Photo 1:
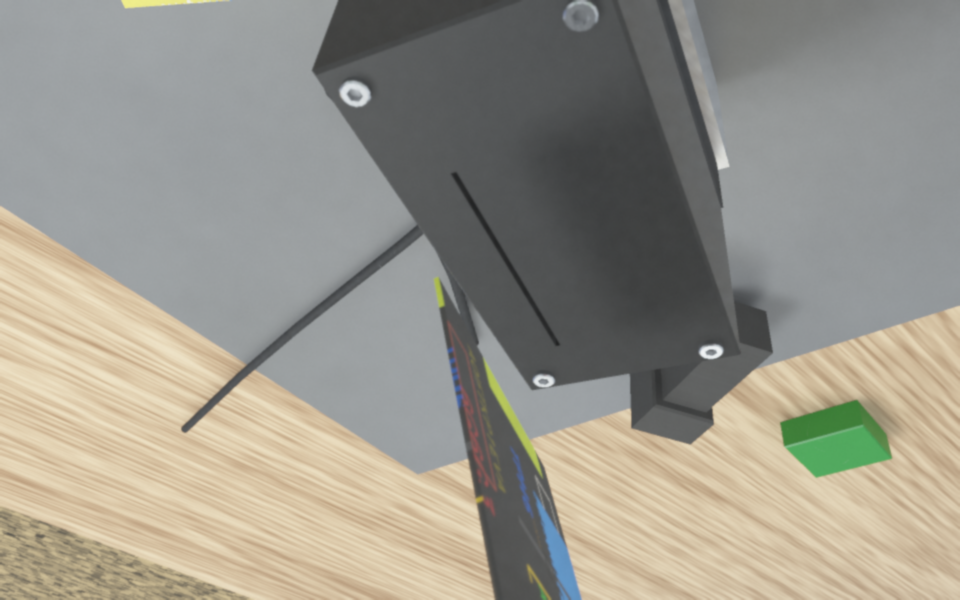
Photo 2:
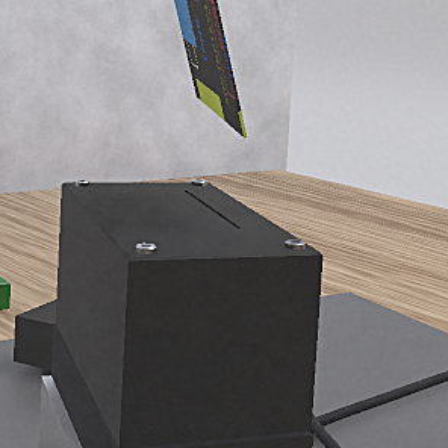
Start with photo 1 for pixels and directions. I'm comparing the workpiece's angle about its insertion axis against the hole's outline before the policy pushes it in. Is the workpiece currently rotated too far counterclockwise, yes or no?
No.

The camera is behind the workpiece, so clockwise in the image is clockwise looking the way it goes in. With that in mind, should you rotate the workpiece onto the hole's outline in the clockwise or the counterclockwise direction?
Rotate it in the counterclockwise direction.

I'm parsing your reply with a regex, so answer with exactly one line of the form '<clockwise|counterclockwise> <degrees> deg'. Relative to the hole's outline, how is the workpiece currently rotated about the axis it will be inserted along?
clockwise 3 deg

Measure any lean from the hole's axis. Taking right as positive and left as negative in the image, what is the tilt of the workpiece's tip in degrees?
-14°

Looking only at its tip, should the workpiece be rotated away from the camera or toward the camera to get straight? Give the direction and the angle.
Toward the camera, 13°

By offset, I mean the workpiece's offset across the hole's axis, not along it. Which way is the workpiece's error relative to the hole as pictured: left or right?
Left

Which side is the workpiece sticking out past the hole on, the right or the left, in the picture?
left
